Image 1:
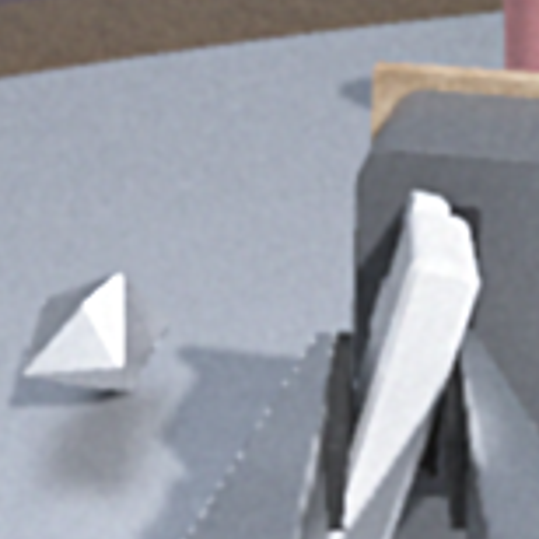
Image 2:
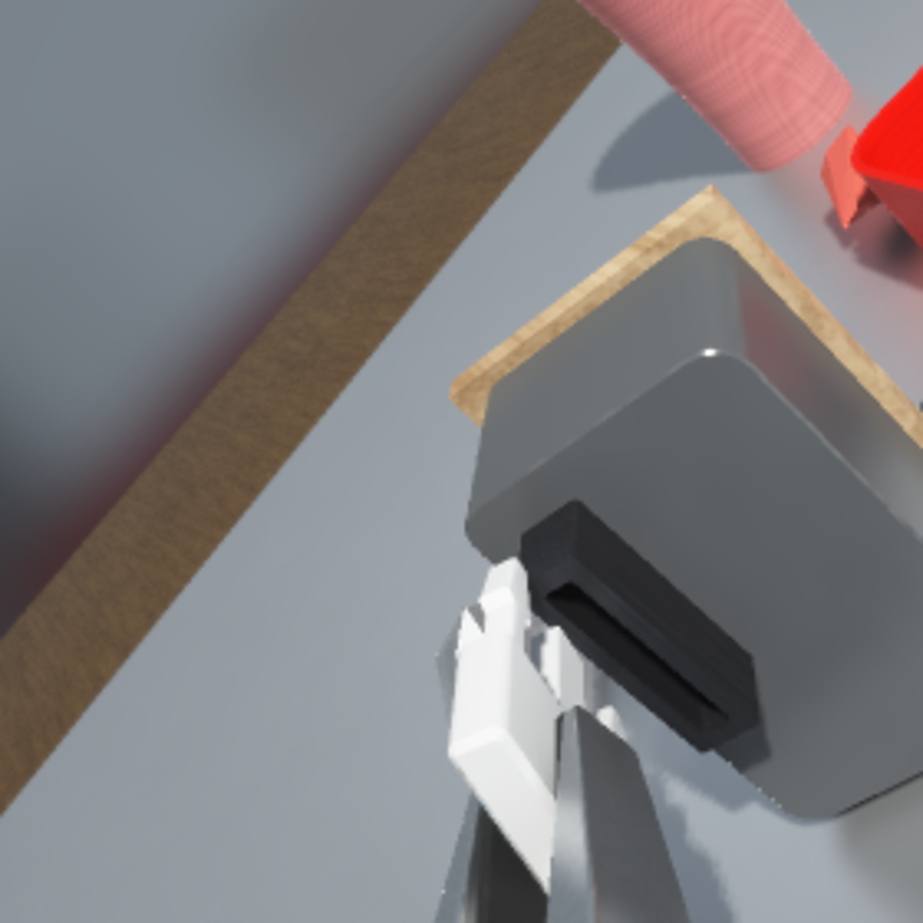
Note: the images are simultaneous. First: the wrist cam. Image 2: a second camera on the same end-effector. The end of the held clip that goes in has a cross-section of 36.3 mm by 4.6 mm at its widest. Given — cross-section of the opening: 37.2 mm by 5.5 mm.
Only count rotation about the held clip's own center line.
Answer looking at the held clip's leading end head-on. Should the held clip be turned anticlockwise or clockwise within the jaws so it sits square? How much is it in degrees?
17 deg clockwise
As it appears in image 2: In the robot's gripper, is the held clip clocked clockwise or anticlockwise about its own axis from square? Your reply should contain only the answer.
clockwise
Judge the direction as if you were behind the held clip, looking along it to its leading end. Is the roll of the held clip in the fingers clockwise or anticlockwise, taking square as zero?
clockwise
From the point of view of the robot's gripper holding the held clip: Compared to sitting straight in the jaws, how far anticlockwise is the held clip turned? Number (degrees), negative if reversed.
-17
